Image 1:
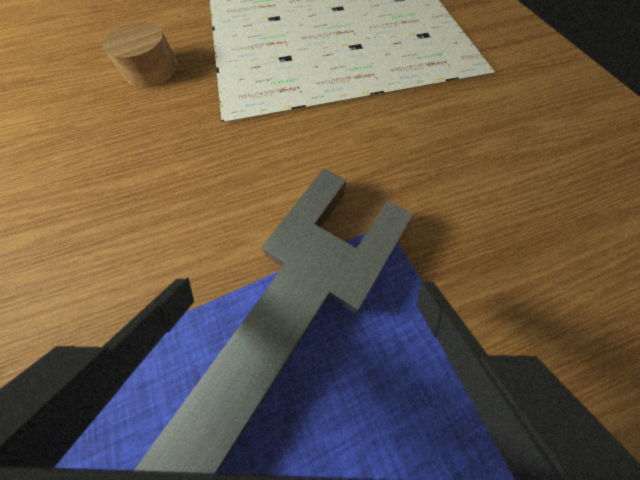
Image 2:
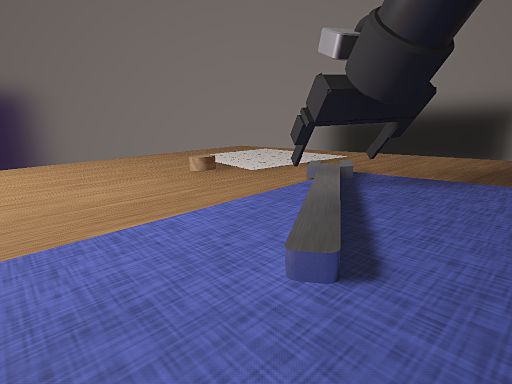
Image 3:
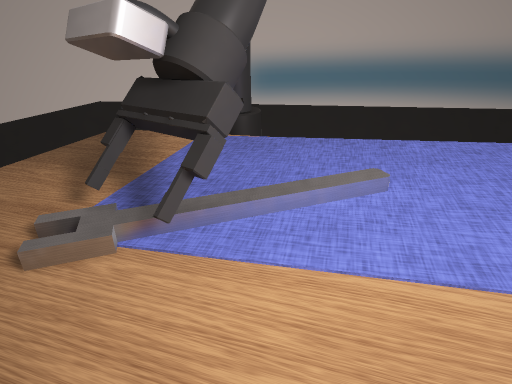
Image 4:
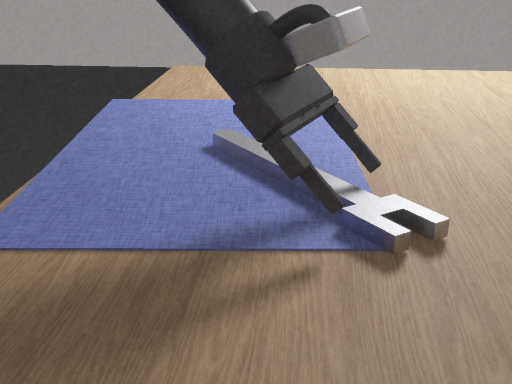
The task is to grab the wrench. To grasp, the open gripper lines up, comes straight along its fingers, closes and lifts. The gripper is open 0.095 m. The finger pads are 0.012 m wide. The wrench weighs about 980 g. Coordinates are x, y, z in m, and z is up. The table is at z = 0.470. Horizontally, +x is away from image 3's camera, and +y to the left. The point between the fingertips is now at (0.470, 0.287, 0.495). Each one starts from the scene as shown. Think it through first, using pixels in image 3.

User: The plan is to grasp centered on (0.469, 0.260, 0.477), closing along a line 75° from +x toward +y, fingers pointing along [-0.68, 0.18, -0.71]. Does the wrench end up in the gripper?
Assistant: Open fingertips: (108, 216) and (217, 227)
Their height above the table: 0.007 m
Way in: a finger hits the wrench at (112, 203).
Answer: No

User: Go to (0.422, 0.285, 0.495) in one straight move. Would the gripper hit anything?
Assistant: Path of the gripper's tip: (122, 201) to (97, 235)
Height above the table: 0.025 m to 0.025 m
Nothing is in the way.
Answer: No
